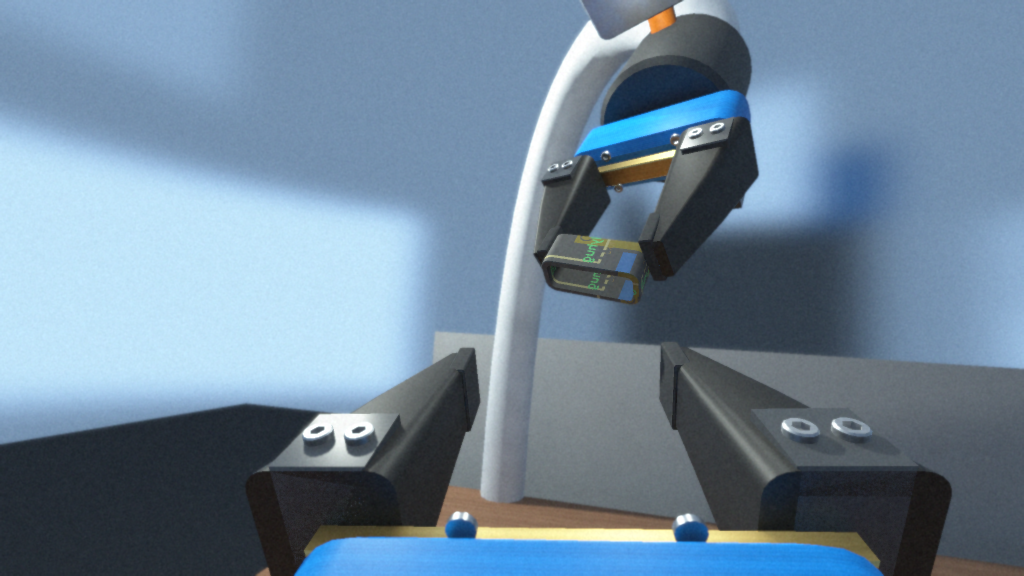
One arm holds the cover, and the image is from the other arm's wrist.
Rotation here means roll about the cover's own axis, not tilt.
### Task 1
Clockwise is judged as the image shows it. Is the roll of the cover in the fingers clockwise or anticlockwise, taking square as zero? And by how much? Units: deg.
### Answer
Clockwise, 16 degrees
